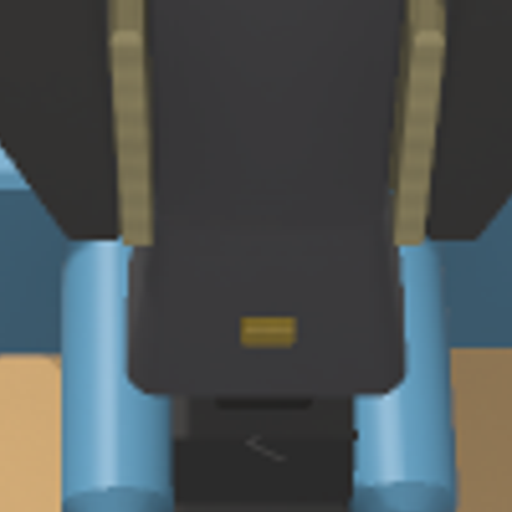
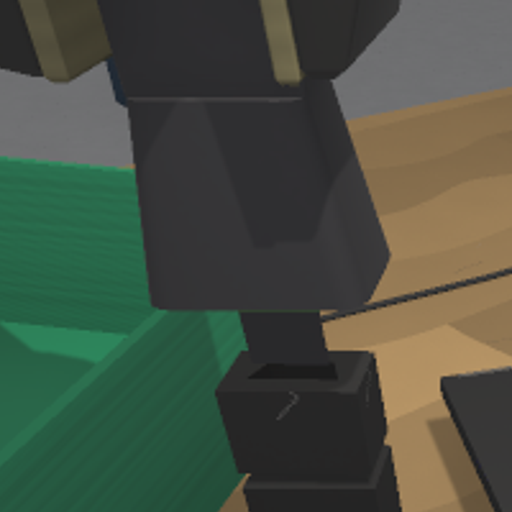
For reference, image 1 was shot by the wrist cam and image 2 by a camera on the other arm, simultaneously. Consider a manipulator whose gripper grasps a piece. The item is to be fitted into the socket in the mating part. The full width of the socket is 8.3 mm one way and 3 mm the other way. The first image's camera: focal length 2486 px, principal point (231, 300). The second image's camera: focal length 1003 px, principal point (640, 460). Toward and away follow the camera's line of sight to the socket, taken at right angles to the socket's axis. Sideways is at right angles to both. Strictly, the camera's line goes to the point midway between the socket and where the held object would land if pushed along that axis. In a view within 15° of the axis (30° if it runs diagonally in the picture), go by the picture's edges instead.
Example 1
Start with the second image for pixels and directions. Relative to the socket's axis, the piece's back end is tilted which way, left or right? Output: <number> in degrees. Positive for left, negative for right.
0.2
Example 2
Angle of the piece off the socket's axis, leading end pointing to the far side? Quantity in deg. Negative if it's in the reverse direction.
0.0
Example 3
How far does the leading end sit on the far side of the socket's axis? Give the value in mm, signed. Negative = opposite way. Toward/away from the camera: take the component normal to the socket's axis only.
0.0
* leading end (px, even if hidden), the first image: (263, 381)
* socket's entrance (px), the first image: (263, 391)
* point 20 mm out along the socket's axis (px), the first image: (267, 220)
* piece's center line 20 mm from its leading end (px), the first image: (268, 208)
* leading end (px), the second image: (294, 358)
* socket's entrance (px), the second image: (296, 370)
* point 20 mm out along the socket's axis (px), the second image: (247, 154)
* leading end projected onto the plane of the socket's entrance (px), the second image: (297, 370)
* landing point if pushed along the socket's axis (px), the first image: (263, 391)
